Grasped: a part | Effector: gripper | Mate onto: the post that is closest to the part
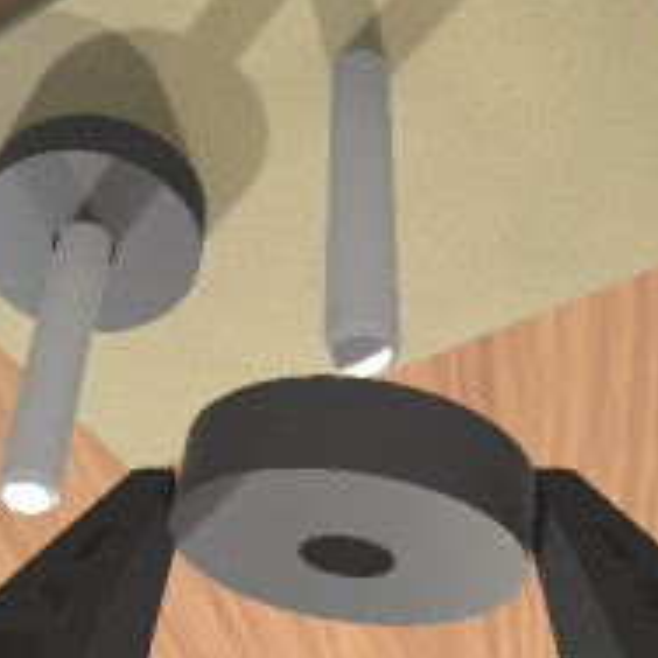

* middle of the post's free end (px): (361, 355)
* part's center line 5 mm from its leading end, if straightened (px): (360, 509)
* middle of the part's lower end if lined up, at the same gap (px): (362, 445)
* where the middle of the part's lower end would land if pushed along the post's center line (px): (359, 381)
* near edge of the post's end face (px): (361, 335)
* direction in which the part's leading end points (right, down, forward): [0.13, -0.88, 0.45]
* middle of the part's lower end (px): (359, 470)
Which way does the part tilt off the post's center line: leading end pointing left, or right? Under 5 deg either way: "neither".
right
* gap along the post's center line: 12.5 mm
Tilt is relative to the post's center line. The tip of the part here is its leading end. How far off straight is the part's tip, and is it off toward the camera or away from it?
12°, toward the camera
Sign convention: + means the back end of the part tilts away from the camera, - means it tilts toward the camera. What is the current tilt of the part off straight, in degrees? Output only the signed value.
+12
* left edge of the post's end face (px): (333, 355)
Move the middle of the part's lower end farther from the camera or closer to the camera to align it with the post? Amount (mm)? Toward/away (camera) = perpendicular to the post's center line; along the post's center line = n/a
closer, 3.8 mm
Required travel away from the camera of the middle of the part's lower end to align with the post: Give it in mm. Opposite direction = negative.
-3.8
